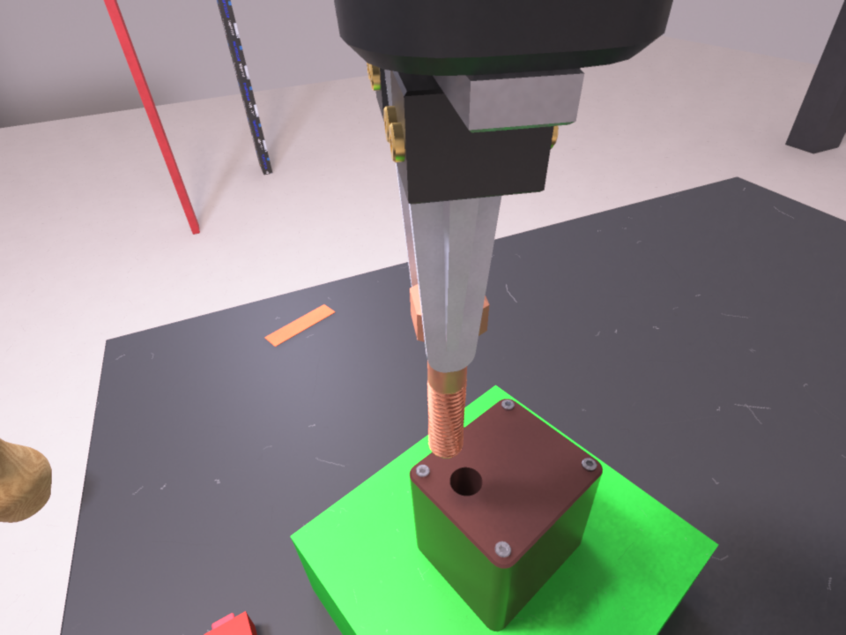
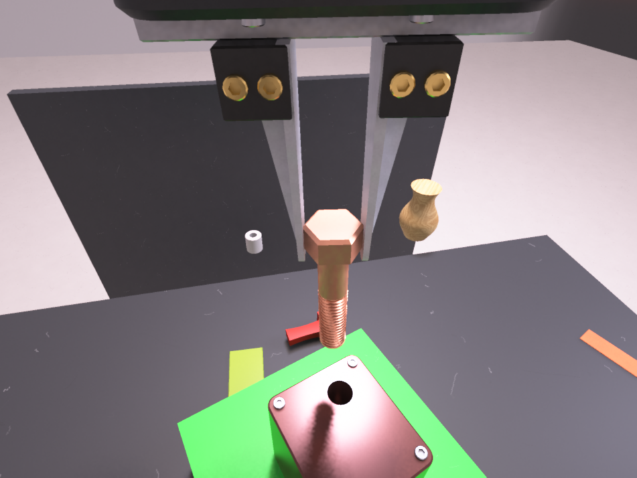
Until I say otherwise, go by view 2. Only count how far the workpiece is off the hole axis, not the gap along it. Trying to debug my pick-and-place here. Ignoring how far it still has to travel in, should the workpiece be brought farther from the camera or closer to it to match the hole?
Closer
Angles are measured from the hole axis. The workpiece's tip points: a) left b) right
b
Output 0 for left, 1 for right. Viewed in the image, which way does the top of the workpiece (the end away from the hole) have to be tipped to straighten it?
1
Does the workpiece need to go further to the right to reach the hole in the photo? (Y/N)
Y
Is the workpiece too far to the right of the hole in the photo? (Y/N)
N
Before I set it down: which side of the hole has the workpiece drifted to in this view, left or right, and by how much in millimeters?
Left, 6 millimeters
